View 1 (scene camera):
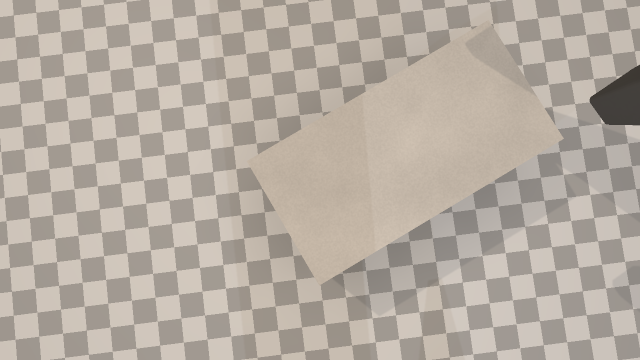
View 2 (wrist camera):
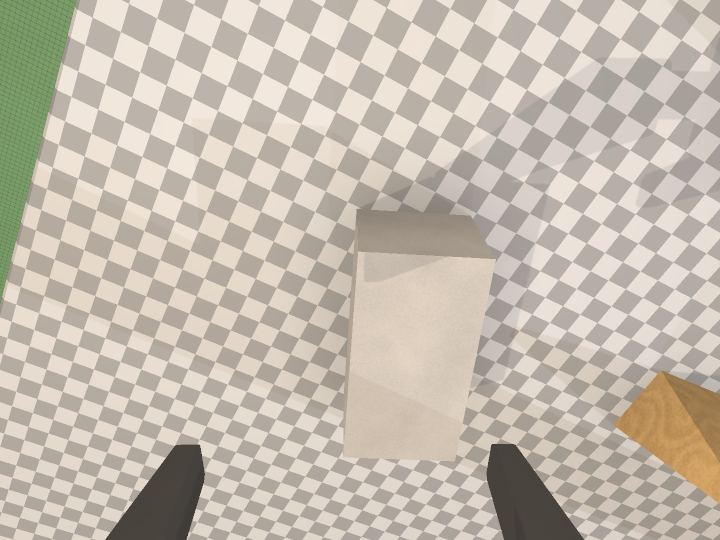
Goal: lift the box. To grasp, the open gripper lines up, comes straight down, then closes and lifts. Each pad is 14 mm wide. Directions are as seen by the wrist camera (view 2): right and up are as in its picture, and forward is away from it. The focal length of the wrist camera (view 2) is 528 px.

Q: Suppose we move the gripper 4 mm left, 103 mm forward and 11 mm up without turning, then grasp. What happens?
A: A finger hits the box on the way in.

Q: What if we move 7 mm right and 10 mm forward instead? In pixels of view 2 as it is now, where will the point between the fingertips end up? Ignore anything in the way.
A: [371, 447]

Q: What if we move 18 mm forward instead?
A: [348, 438]

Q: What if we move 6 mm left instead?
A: [325, 459]

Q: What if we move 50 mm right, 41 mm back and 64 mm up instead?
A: [603, 200]

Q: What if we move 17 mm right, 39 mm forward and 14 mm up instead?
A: [397, 379]

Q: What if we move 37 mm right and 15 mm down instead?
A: [482, 516]

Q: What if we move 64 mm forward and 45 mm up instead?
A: [350, 286]

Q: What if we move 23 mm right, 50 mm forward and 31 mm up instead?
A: [412, 325]
